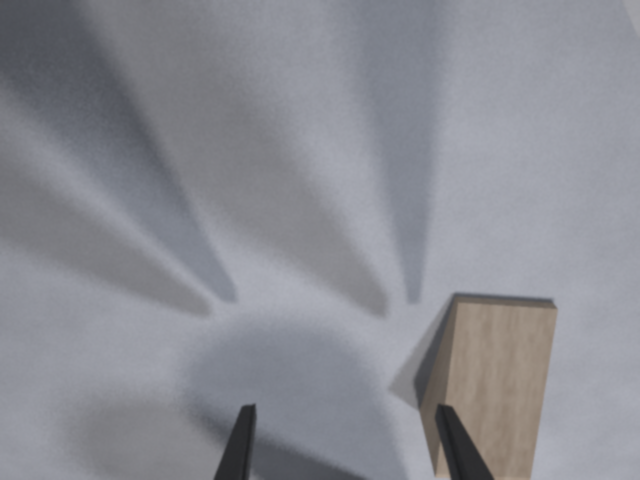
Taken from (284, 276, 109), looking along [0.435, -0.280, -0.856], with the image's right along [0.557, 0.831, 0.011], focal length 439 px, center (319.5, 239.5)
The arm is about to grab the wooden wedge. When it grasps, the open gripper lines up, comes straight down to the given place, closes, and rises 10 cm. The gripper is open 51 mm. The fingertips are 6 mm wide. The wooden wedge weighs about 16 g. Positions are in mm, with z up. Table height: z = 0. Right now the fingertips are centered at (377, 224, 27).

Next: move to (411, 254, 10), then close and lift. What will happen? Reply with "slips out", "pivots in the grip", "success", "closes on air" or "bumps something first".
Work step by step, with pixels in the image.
Open fingertips: (397, 391) and (550, 392)
Their height above the table: 10 mm
Way in: clear.
The fingers overlap it by 7 mm from their tips.
Width at the pads: 31 mm
Once gripped, the pads press on it head-on.
Weight: about 16 g
Center of mass: (482, 397), 4 mm horizontally from the middle of where it's gripped
The pads can hold that.
Answer: success
